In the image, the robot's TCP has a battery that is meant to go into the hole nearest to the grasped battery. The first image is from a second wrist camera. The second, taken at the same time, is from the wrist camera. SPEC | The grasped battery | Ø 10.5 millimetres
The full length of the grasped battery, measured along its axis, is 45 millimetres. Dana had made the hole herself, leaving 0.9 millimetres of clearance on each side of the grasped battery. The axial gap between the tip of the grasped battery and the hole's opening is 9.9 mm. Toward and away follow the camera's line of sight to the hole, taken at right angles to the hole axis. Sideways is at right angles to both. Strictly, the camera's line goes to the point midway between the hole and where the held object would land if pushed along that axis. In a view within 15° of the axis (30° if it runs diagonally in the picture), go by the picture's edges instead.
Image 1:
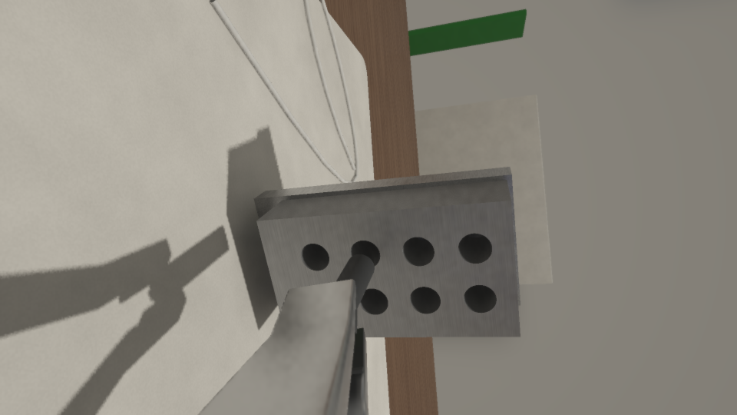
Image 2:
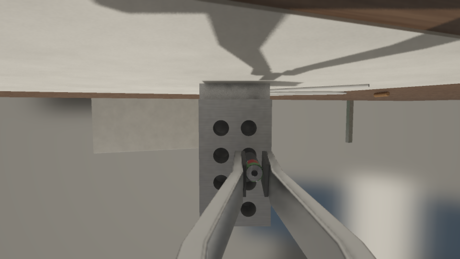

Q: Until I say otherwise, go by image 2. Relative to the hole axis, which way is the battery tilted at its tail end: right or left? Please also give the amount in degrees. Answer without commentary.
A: 0°

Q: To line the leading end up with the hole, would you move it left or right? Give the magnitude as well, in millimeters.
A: right, 0.2 mm

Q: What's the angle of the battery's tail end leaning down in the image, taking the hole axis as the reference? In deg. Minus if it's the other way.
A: 0

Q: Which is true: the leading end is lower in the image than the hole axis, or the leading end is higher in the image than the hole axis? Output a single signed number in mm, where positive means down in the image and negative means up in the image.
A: 0.9

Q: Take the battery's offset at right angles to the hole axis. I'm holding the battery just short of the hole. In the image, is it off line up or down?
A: down

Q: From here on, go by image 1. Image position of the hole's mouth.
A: (364, 254)

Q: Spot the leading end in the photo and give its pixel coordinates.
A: (361, 266)

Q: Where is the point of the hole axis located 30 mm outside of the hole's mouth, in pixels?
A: (344, 293)

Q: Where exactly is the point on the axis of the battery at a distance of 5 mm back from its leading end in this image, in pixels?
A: (357, 272)

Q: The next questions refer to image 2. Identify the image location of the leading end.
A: (249, 159)

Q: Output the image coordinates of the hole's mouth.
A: (248, 155)

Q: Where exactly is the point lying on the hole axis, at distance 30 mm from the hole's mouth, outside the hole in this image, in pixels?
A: (251, 163)

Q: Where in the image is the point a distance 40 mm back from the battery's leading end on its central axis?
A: (253, 171)

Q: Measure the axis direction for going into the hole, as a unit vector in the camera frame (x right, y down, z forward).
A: [0.00, -0.08, 1.00]

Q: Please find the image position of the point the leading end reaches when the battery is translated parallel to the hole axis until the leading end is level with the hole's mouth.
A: (248, 156)

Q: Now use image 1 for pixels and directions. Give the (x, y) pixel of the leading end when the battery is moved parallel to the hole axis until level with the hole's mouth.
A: (367, 254)
